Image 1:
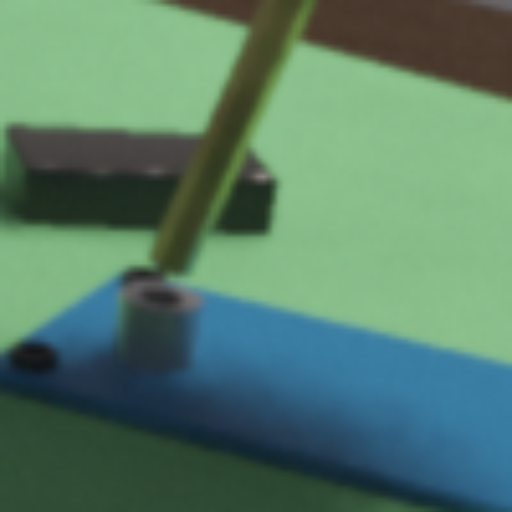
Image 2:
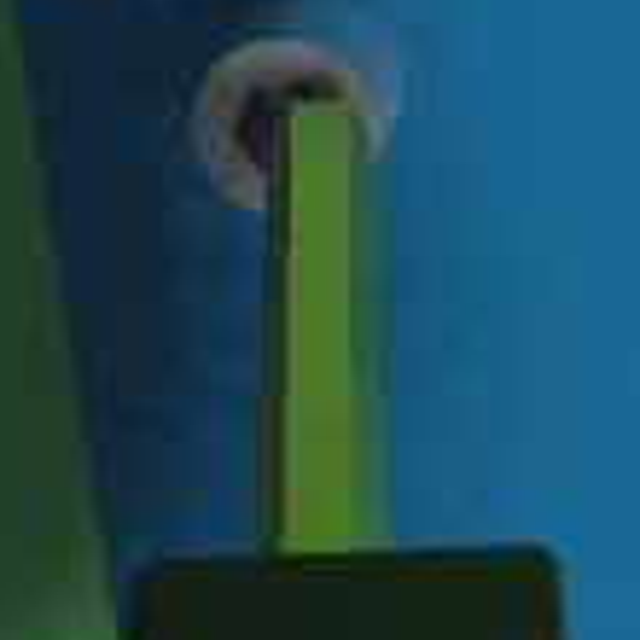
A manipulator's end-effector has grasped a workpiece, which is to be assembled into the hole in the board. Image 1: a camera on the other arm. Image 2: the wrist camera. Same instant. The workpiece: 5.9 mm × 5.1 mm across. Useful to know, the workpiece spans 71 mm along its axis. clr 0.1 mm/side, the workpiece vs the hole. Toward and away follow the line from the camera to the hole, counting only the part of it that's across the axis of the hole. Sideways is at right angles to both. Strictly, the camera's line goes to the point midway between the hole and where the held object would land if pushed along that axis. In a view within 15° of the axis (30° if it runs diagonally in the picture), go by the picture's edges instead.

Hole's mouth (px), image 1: (161, 296)
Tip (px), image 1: (167, 269)
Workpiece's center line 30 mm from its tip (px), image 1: (268, 44)
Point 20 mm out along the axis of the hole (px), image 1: (182, 139)
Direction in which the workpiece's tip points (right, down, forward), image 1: [-0.36, 0.85, 0.39]
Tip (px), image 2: (320, 136)
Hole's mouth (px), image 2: (285, 129)
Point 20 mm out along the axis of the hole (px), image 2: (202, 293)
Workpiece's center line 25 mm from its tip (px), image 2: (319, 460)
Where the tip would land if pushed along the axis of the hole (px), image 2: (330, 117)
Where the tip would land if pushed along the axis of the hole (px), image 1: (165, 289)

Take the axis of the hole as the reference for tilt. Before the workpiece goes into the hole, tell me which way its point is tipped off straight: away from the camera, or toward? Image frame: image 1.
Toward

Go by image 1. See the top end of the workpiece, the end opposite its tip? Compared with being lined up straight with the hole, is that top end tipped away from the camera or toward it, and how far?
Away from the camera, 3.5 degrees.

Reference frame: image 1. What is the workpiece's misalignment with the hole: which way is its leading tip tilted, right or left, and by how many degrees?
Left, 16.0 degrees

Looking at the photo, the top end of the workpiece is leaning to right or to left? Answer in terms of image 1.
right

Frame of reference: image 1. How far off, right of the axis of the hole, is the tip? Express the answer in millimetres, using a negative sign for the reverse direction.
+0.4

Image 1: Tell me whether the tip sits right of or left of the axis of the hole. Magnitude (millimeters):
Right, 0.4 mm

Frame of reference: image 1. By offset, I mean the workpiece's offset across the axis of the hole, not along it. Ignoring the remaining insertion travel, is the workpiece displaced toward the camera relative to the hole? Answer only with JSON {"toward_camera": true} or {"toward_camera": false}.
{"toward_camera": false}

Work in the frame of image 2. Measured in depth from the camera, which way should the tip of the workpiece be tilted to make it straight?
Away from the camera

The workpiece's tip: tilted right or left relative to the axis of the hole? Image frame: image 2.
Left

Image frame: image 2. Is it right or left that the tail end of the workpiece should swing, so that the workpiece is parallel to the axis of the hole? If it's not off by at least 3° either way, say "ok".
Left
